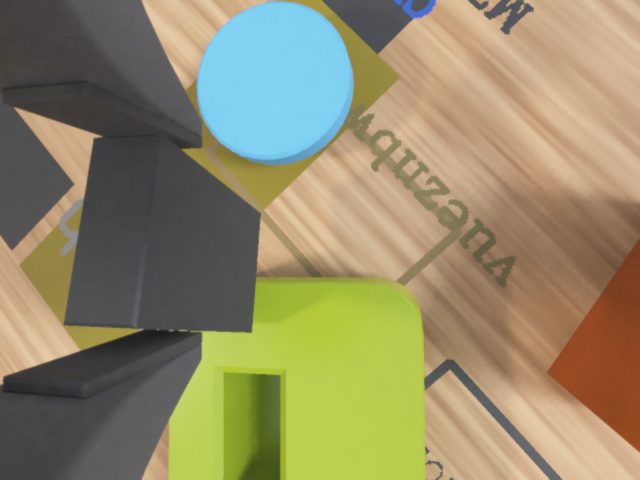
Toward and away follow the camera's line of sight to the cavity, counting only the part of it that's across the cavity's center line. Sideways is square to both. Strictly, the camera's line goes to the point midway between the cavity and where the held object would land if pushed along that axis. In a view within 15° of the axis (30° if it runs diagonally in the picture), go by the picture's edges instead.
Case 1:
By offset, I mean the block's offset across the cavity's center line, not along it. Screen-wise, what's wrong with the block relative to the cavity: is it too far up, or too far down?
It's too far up on the screen.

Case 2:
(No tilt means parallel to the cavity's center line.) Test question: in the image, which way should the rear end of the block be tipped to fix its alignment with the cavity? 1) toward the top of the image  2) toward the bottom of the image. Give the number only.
2

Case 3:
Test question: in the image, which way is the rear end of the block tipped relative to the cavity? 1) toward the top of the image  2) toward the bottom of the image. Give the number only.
1

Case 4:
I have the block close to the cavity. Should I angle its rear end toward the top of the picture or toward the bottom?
Bottom
